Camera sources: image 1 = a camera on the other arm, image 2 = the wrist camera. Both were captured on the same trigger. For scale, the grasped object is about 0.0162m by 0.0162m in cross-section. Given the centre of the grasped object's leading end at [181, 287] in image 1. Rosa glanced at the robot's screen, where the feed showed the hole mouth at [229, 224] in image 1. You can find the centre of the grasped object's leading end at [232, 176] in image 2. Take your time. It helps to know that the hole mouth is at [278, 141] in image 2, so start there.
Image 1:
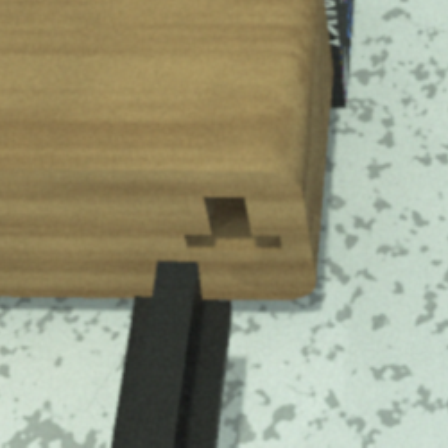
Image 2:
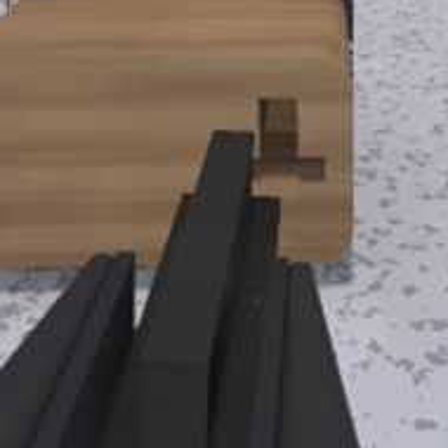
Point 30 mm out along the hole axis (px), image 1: [210, 384]
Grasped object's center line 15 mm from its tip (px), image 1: [169, 368]
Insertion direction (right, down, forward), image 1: [0.05, -0.74, 0.67]
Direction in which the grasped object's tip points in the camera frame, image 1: [0.05, -0.74, 0.67]
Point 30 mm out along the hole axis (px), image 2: [267, 228]
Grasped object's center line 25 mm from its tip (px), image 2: [213, 261]
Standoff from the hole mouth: 1.19 cm
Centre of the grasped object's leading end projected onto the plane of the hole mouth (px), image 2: [239, 145]
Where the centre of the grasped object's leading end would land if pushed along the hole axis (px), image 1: [189, 226]
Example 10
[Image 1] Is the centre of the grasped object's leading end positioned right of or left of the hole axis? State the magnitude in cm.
0.67 cm left
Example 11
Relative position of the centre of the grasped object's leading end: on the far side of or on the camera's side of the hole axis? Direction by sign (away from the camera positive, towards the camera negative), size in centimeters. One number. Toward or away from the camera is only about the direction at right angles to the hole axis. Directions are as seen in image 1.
0.21
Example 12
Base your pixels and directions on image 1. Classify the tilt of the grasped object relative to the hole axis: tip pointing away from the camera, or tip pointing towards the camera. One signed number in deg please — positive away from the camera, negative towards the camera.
0
